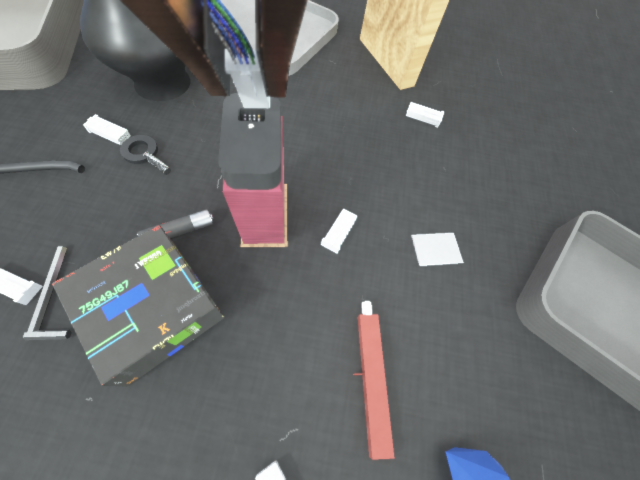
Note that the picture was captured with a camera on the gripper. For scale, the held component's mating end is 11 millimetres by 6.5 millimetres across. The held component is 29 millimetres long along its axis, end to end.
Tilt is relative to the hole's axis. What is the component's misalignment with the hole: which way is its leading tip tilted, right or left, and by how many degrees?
Right, 5 degrees

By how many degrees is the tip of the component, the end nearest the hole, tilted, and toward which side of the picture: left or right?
5° to the right

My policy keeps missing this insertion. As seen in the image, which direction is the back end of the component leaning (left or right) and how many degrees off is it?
Left, 5 degrees

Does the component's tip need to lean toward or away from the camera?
It needs to lean toward the camera.

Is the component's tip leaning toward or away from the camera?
It's leaning away from the camera.

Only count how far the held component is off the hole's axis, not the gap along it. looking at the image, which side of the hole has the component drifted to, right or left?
right
